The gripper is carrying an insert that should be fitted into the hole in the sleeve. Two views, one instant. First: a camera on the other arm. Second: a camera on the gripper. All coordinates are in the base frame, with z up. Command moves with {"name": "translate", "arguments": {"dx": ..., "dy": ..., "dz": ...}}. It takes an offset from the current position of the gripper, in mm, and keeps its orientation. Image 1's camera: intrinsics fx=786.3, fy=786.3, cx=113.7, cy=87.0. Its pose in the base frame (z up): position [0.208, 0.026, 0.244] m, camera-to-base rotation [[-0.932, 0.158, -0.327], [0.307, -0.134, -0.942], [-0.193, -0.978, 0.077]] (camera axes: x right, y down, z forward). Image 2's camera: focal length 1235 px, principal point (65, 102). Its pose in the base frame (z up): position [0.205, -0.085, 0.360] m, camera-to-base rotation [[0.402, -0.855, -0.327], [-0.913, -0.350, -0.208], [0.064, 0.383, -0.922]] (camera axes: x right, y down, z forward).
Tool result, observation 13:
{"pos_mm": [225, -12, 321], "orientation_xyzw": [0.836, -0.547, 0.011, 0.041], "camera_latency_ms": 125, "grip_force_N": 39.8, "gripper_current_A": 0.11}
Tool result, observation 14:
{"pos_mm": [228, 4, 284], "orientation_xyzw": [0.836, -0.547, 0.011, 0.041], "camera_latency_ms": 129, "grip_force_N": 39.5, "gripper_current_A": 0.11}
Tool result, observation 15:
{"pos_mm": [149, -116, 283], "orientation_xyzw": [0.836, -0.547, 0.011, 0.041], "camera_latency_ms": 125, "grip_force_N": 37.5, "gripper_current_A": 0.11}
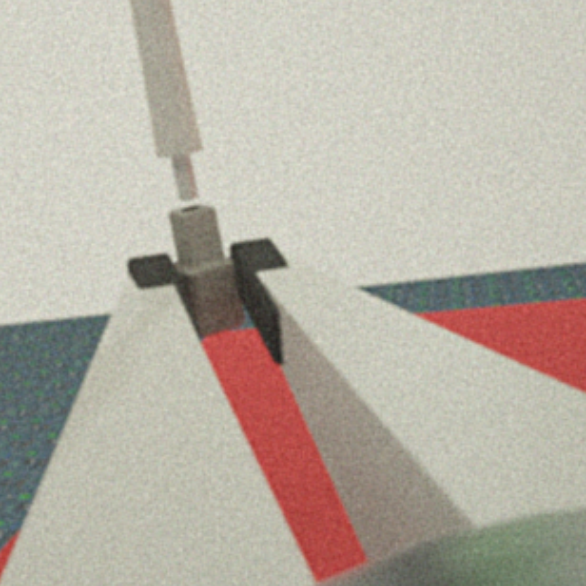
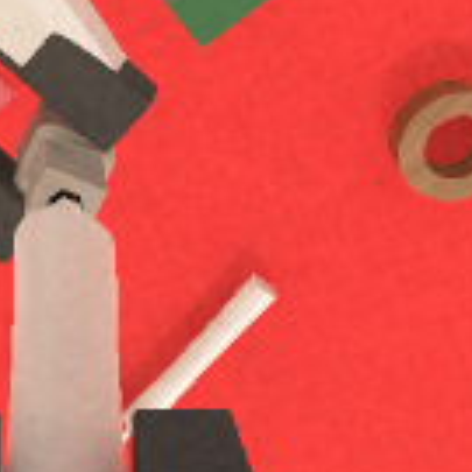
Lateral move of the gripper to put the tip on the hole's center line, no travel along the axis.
{"name": "translate", "arguments": {"dx": 0, "dy": 0, "dz": 0}}
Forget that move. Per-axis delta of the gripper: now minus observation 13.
[-76, -104, -38]
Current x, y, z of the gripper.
[149, -116, 283]
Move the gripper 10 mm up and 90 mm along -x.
{"name": "translate", "arguments": {"dx": -90, "dy": 0, "dz": 10}}
